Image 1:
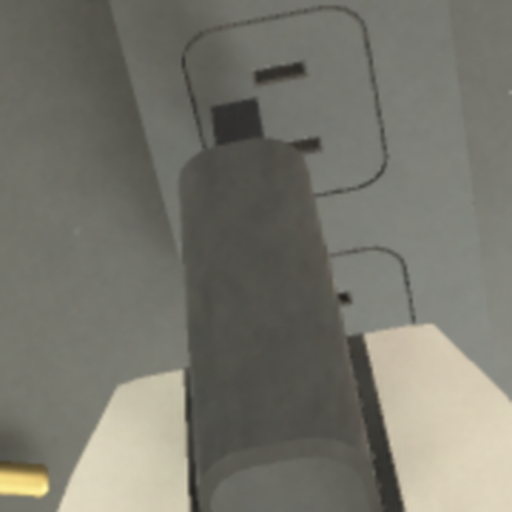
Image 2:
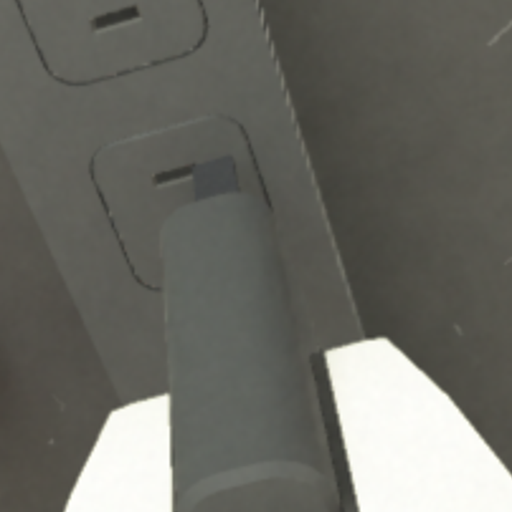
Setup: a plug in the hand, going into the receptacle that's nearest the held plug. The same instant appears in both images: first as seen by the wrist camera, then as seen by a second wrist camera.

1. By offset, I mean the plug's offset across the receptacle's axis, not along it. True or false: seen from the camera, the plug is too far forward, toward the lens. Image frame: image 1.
False
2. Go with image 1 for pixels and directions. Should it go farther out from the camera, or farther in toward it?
Farther in toward the camera, 2 mm.
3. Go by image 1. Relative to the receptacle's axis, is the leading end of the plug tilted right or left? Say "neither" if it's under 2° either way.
neither
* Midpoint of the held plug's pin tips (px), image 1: (244, 142)
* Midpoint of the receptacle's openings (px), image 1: (287, 111)
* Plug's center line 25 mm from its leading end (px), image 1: (263, 269)
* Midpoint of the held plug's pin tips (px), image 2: (225, 194)
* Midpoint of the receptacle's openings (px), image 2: (188, 207)
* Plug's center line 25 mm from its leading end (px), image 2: (242, 308)
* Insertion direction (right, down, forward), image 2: [-0.02, -0.46, 0.89]
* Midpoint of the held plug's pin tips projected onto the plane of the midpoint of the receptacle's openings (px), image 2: (224, 186)
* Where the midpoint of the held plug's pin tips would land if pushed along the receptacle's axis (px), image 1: (243, 132)
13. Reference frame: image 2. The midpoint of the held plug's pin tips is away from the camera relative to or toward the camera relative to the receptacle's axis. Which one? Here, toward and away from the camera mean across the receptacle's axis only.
Toward
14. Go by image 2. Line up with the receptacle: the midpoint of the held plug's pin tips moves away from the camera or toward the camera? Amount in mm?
Away, 3 mm
